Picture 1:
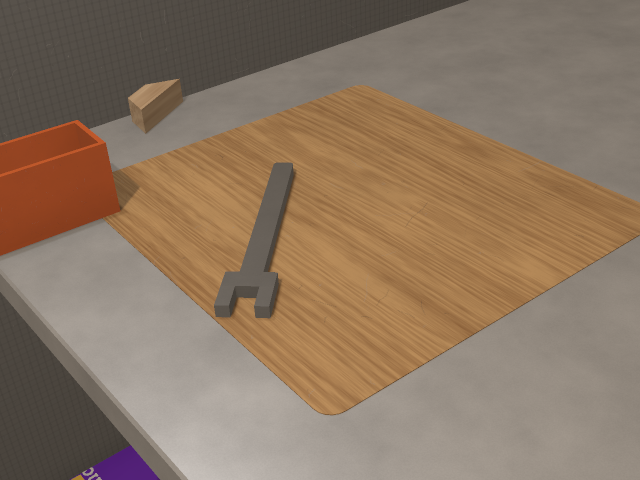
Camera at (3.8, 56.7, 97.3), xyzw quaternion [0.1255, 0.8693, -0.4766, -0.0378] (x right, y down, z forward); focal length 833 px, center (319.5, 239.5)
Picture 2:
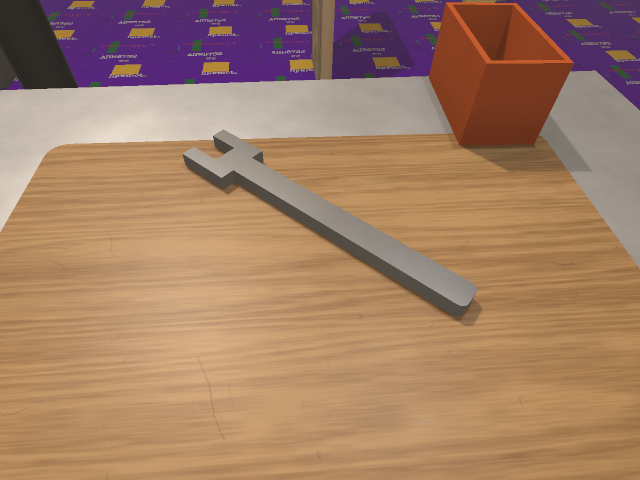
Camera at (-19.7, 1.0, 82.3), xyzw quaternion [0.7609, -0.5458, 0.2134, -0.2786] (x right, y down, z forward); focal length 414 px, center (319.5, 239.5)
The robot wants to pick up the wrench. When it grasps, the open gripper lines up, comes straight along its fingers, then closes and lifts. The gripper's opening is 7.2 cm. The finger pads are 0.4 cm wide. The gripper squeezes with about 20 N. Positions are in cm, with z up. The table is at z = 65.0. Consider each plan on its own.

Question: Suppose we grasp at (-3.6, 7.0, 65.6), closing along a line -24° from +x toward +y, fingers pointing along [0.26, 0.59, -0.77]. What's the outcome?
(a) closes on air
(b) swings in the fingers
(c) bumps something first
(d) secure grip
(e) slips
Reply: d

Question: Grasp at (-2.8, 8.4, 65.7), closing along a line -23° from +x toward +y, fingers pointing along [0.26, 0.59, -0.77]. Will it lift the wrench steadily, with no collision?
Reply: Yes
